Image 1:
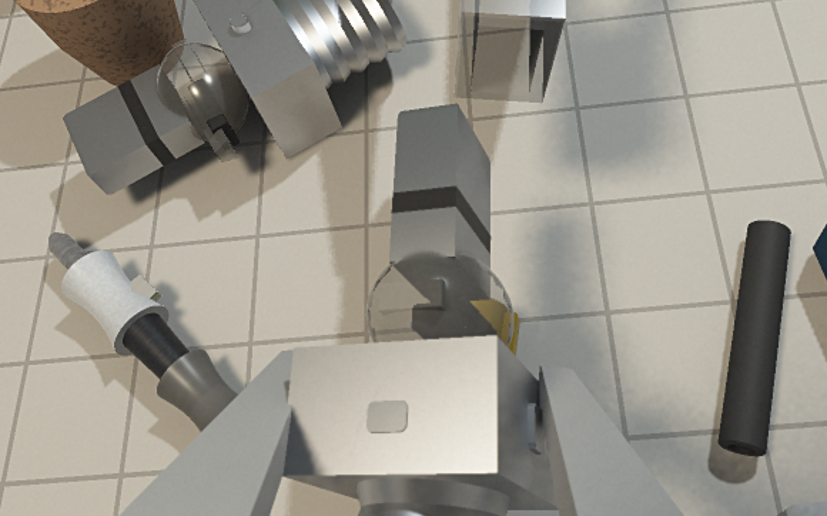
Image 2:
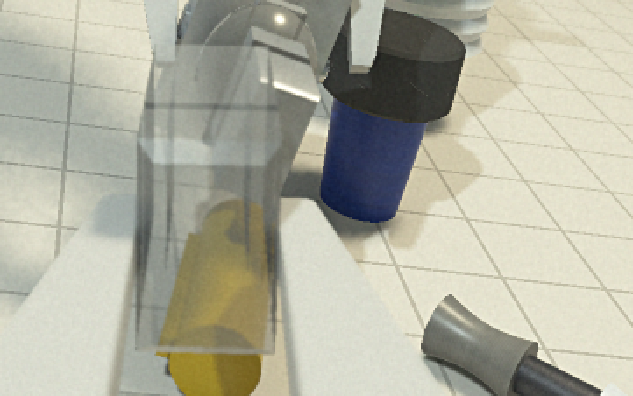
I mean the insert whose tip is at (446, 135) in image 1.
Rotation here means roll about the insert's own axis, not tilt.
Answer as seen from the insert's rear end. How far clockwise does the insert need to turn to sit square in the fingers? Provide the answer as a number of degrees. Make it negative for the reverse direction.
19
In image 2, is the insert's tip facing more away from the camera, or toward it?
toward
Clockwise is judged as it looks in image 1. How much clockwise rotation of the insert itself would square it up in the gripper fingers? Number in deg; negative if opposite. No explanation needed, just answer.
19
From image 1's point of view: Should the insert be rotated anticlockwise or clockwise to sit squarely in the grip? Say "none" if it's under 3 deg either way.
clockwise
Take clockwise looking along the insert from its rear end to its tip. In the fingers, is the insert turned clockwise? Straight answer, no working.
no
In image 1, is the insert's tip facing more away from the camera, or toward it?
away
